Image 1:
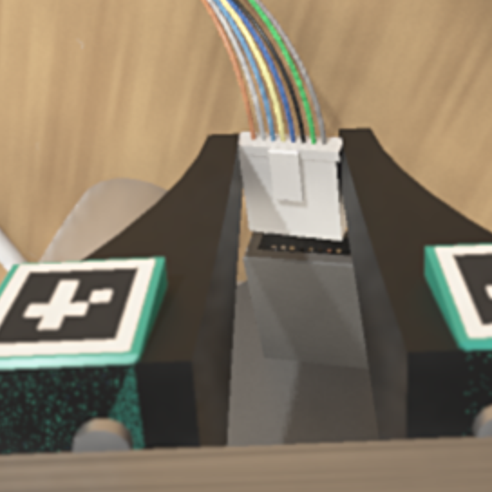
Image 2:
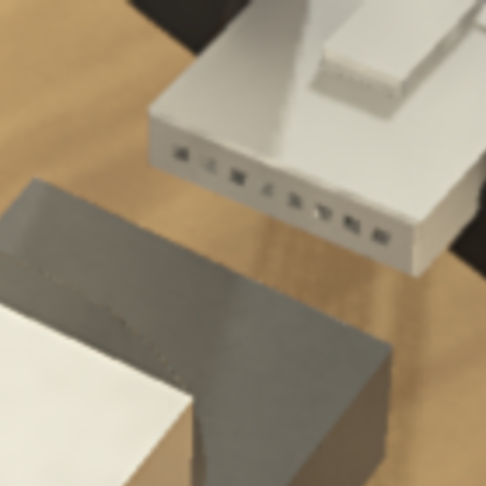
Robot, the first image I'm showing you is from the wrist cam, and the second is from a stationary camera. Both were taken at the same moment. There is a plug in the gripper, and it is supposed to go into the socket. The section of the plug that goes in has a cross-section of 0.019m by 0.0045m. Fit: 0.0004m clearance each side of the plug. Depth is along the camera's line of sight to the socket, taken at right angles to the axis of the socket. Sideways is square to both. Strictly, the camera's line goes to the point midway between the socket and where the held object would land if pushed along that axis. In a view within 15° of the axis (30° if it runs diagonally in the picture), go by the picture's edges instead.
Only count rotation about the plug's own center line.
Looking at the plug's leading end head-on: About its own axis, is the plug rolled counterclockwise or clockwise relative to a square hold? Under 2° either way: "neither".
counterclockwise
